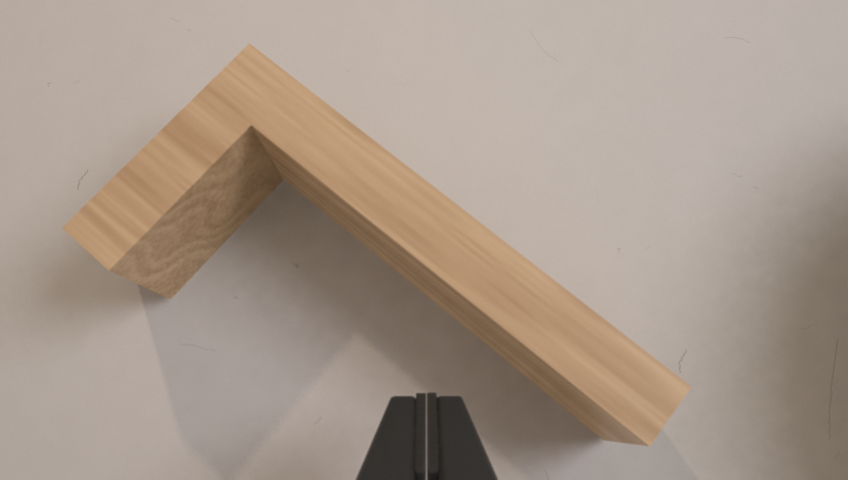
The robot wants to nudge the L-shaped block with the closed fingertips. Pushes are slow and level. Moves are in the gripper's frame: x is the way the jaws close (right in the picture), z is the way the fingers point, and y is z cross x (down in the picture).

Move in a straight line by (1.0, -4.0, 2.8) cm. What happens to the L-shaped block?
It slides, and turns counterclockwise by about 25° (seen from above).

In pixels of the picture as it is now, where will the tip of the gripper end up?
(467, 193)
